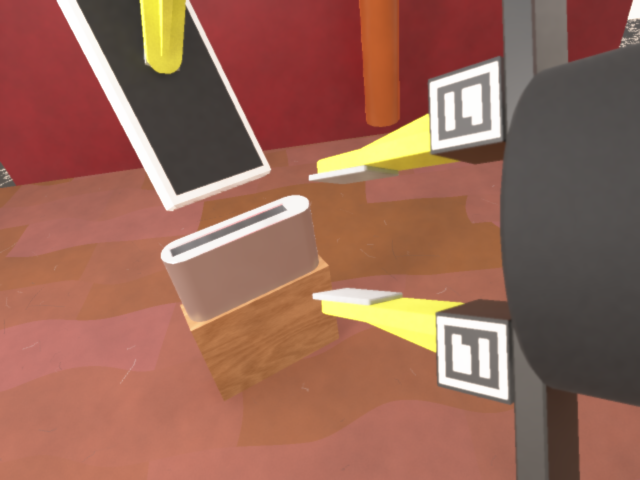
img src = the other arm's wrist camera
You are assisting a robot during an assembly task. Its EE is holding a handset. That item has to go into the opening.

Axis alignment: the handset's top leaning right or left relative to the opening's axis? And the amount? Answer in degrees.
10° left
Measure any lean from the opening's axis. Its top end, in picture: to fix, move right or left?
right
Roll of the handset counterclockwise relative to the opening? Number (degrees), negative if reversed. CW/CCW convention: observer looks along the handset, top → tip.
+29
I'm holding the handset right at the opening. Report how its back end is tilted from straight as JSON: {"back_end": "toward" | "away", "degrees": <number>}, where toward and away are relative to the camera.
{"back_end": "away", "degrees": 33}
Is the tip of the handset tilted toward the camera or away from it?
toward
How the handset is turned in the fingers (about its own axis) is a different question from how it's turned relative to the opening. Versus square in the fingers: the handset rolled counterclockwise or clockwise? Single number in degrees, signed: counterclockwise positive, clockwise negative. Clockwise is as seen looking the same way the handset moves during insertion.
+31
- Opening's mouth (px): (230, 228)
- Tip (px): (225, 190)
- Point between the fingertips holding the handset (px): (154, 60)
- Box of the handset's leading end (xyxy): [171, 173, 269, 211]
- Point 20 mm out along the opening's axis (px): (221, 198)
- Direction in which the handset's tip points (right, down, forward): [0.43, 0.90, 0.11]
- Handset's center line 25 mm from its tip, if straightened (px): (212, 146)
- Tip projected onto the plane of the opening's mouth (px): (236, 226)
